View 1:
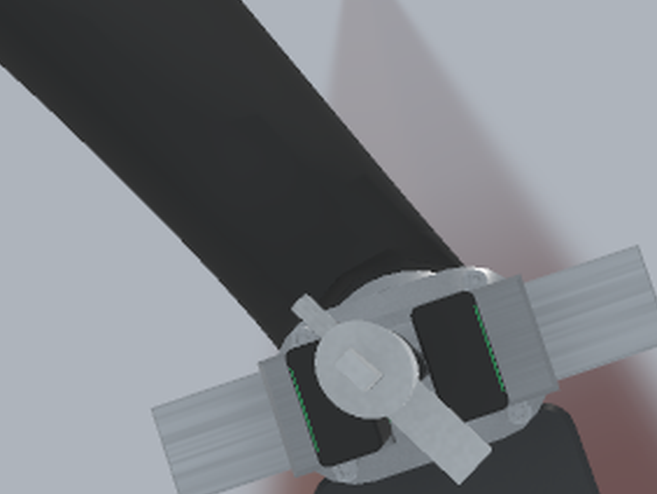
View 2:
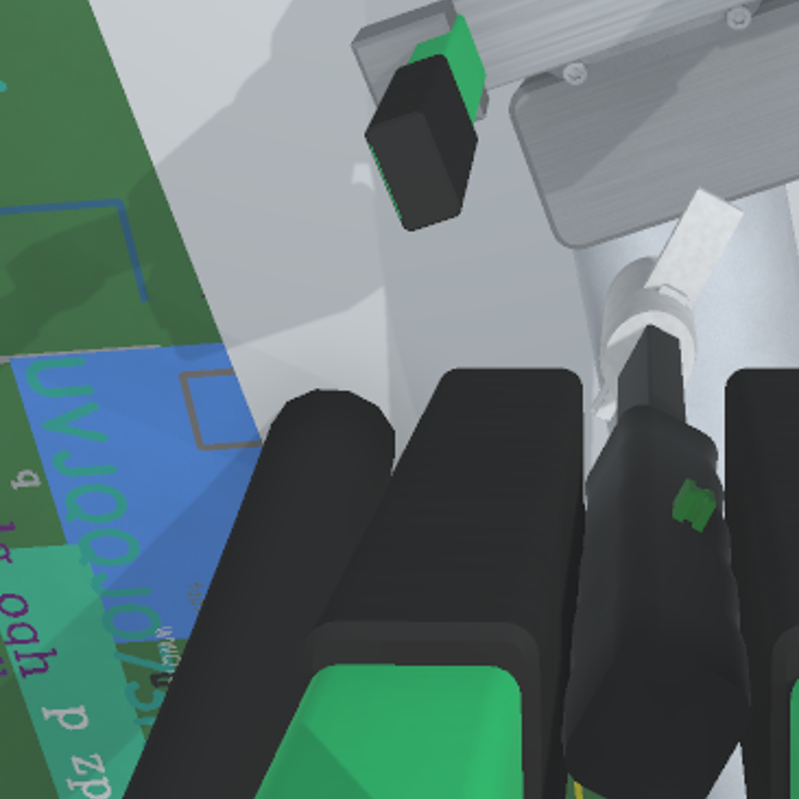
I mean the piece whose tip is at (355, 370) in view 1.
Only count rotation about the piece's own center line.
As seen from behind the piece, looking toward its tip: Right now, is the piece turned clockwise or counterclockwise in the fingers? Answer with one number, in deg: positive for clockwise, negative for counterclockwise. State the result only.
28
